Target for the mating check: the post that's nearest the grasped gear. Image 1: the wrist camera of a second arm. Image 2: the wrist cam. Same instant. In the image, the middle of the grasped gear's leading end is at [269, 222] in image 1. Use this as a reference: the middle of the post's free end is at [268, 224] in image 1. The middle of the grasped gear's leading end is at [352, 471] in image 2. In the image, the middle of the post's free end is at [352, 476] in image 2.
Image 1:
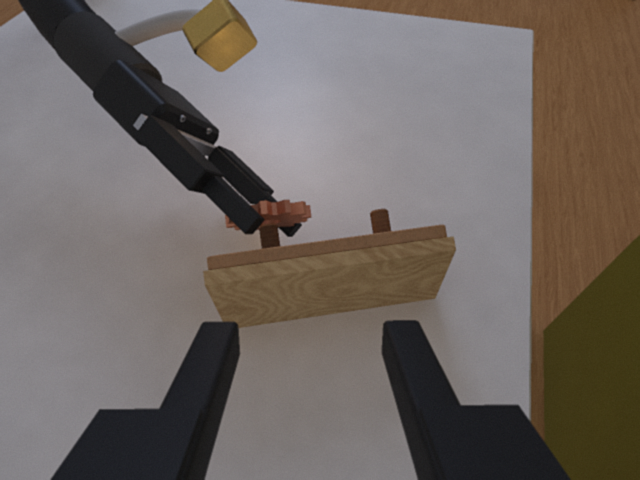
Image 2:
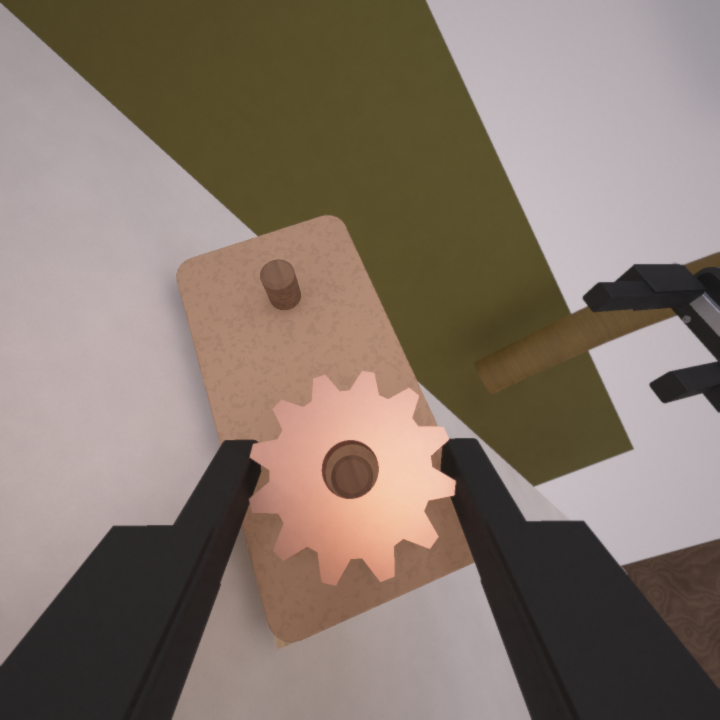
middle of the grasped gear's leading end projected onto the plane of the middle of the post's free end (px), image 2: [352, 472]
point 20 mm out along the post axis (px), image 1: [264, 197]
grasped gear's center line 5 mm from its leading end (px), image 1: [268, 215]
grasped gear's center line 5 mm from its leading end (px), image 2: [351, 469]
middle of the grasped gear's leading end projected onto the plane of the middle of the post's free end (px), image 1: [269, 224]
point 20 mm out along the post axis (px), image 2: [349, 469]
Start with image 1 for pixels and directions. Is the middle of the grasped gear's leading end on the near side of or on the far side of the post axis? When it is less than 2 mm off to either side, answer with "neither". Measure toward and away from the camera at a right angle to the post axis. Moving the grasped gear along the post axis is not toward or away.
neither
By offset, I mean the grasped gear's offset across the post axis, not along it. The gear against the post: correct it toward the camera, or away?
away
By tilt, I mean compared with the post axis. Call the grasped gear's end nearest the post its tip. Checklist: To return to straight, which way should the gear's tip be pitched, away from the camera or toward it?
The tip should be pitched 2° away from the camera.
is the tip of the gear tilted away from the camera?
no
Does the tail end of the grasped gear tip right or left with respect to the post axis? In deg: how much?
1 deg right
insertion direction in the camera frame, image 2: [0.01, 0.35, 0.94]
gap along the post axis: 1.5 mm
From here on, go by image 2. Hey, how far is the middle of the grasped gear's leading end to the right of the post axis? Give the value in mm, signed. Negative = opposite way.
0.1
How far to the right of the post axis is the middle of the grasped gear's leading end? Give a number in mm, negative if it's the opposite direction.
0.1
